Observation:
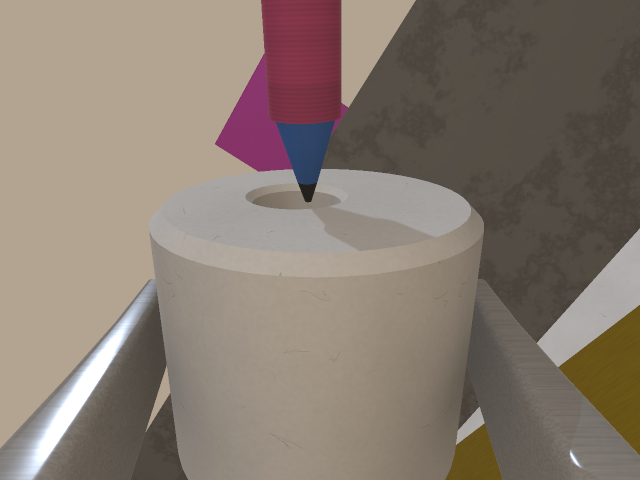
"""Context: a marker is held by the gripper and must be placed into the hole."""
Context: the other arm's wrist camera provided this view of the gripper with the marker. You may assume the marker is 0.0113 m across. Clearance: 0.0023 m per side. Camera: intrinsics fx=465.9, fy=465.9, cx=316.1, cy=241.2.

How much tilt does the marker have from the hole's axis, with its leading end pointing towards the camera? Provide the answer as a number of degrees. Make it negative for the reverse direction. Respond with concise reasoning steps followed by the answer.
If it were straight, the marker would be seen about 75° from end-on
It's seen about 69° from end-on
Its back end leans 75 - 69 = 6° closer to the camera, so its leading end points farther from the camera
So: -6

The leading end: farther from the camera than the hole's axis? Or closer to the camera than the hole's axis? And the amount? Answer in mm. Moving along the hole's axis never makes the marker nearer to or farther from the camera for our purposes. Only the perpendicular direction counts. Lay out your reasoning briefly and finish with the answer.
Leading end at [308, 201], hole at [296, 195]
Gap along the axis ≈ 0.2 mm
Pushed straight in, it lands at [308, 202]
Its miss has a component of 7.3 px closer to the camera
Scale that way ≈ 1.5 px/mm
Offset = 7.3 / 1.5 = 4.9 mm
So: Closer, 4.9 mm

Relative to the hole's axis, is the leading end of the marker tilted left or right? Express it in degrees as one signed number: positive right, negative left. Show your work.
Leading end at [308, 201]
20 mm back along its center line: [303, 75]
If it were straight, that would be at [307, 74]
The difference has a component of 3.6 px left
At about 6.6 px/mm, that's 3.6 / 6.6 = 0.5 mm
Its back end leans asin(0.5 / 20) = 1° that way, so its leading end points right
So: 1

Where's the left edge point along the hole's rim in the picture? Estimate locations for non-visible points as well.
[252, 195]

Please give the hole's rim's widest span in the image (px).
89 px

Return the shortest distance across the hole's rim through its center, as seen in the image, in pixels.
23 px

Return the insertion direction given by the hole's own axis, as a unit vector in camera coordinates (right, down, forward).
[0.00, 0.94, 0.35]

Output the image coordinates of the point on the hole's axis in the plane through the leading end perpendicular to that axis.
[296, 193]
